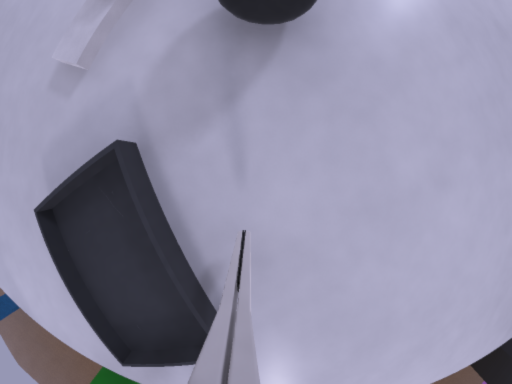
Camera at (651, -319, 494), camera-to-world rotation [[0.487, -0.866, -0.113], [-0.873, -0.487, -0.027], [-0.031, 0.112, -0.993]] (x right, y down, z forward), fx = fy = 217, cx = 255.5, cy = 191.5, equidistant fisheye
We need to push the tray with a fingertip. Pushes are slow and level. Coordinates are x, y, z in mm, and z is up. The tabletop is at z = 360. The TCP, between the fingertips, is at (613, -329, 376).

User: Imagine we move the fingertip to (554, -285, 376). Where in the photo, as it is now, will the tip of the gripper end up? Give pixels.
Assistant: (146, 272)

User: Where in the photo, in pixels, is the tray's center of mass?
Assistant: (120, 277)

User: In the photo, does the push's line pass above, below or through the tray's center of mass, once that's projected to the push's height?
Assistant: Through it

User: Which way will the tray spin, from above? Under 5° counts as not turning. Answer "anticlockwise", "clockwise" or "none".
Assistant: none
